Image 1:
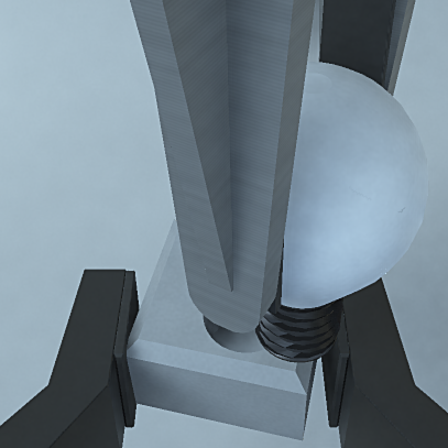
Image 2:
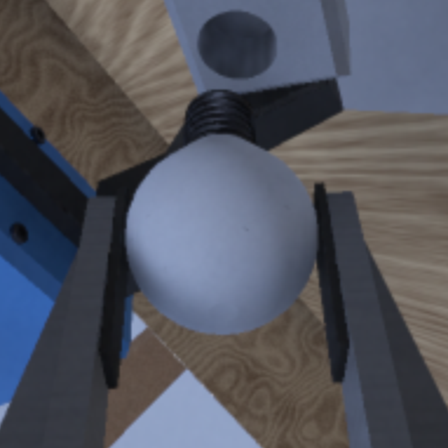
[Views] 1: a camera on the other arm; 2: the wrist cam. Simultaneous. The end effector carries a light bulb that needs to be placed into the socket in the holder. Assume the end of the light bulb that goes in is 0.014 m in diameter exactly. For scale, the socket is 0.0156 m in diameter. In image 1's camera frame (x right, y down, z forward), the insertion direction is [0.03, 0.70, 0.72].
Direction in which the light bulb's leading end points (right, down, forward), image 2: [-0.02, -0.71, 0.70]
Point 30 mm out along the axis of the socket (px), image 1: [242, 205]

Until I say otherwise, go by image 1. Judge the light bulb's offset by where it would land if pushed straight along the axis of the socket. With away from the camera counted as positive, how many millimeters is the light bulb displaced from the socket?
-8 mm

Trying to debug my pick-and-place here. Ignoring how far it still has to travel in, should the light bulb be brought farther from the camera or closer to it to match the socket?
Farther
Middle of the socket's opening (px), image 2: [237, 46]
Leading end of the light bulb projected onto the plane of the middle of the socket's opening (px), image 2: [222, 91]
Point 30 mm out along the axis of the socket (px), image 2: [223, 152]
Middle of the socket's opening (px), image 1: [246, 313]
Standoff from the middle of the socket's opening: 8 mm
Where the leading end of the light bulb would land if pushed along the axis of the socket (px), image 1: [295, 352]
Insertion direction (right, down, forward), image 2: [0.08, -0.73, 0.67]
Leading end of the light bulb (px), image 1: [296, 329]

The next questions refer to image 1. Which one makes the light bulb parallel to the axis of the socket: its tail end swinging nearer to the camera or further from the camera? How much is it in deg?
7° nearer

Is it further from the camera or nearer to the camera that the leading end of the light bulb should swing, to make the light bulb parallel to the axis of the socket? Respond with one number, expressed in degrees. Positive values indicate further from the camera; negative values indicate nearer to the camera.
7

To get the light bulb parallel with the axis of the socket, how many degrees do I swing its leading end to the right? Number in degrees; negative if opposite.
1

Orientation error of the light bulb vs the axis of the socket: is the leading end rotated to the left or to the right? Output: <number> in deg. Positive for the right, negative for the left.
-1
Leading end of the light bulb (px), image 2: [219, 116]
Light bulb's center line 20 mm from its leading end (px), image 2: [220, 186]
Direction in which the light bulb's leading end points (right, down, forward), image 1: [0.01, 0.77, 0.63]

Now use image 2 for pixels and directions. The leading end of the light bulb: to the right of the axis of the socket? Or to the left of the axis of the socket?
Left

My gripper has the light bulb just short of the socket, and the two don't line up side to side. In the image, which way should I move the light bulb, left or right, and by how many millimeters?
Right, 2 mm

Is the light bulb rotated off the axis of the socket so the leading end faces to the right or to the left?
Left

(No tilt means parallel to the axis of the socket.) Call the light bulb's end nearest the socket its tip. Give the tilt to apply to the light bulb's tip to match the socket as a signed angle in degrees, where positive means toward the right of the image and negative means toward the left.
+6°
